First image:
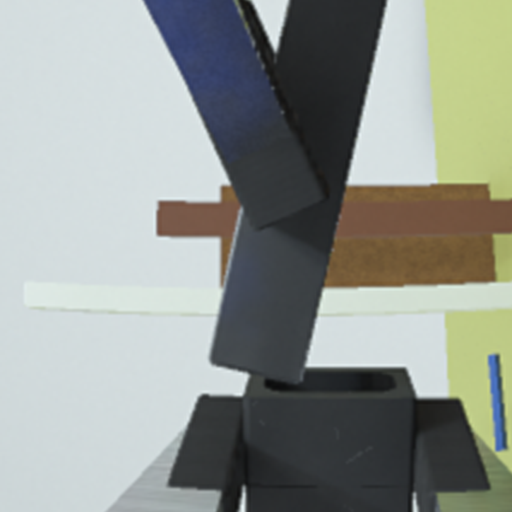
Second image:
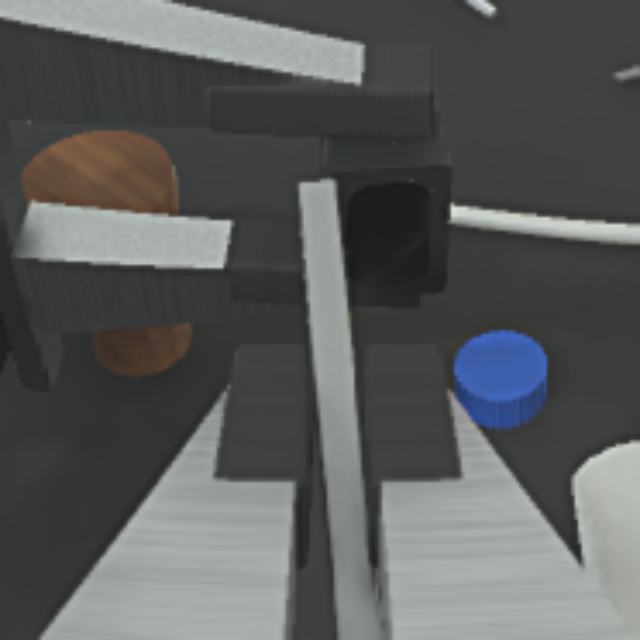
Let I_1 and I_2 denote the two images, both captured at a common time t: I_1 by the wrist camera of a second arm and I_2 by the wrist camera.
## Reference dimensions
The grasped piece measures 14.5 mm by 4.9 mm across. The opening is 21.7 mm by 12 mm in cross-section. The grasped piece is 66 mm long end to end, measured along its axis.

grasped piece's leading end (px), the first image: (254, 372)
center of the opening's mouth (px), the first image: (329, 381)
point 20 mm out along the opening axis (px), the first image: (330, 264)
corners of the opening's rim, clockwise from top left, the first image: (266, 370), (392, 371), (398, 392), (261, 391)
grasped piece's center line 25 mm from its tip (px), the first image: (289, 214)
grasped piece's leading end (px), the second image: (318, 206)
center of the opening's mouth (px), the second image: (389, 236)
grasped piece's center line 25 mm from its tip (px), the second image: (333, 369)
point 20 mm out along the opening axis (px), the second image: (405, 340)
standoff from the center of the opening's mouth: 5 mm
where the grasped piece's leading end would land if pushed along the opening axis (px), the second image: (316, 184)
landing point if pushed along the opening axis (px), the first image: (254, 399)
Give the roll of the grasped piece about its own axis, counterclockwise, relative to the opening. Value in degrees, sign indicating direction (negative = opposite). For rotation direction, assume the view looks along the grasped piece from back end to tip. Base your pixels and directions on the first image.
2
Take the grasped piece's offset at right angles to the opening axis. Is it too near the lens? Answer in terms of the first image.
Yes
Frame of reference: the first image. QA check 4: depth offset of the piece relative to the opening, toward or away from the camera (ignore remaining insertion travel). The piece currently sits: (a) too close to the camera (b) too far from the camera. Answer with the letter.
a
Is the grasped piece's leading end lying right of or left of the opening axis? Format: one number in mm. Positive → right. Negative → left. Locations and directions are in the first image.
-12
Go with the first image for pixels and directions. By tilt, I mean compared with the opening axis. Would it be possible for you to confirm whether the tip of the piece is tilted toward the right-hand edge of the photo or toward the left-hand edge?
It is tilted toward the left-hand edge.
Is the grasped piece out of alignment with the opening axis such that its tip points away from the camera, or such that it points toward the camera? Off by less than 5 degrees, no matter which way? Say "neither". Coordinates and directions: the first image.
neither
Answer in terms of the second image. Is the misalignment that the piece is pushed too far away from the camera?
No
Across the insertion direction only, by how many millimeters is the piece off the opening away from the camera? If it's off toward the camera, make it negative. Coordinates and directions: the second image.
-12 mm
